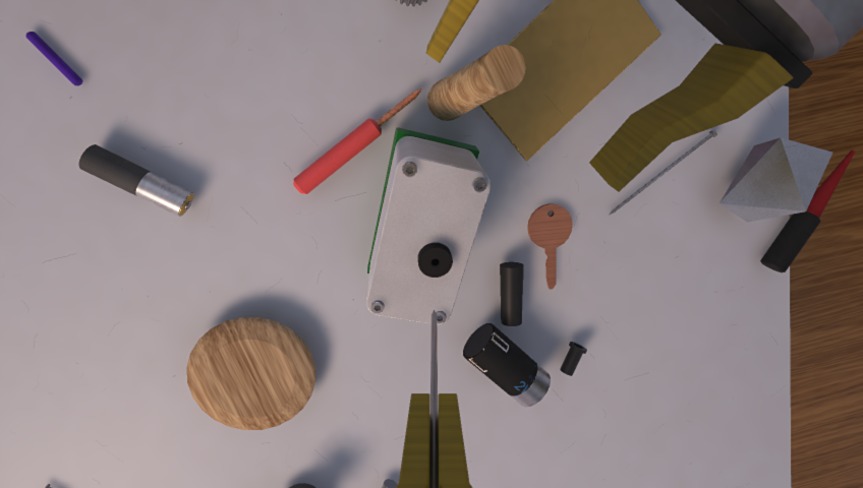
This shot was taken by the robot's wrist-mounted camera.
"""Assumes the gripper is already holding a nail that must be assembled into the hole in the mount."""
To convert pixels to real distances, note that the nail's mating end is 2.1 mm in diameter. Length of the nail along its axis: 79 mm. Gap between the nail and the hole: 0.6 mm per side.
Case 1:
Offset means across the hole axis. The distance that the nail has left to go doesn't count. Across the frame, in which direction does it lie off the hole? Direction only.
left
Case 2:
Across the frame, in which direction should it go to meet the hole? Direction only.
right
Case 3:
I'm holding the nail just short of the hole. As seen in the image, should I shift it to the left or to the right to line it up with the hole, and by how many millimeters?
To the right, 4 mm
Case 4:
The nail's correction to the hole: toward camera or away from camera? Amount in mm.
Away from camera, 1 mm.
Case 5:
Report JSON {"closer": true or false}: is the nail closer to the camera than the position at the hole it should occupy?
{"closer": true}
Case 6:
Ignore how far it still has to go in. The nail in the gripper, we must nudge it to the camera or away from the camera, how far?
Away from the camera, 1 mm.
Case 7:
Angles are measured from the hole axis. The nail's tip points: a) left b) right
b
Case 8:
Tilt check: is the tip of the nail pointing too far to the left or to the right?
right
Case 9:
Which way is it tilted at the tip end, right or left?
right
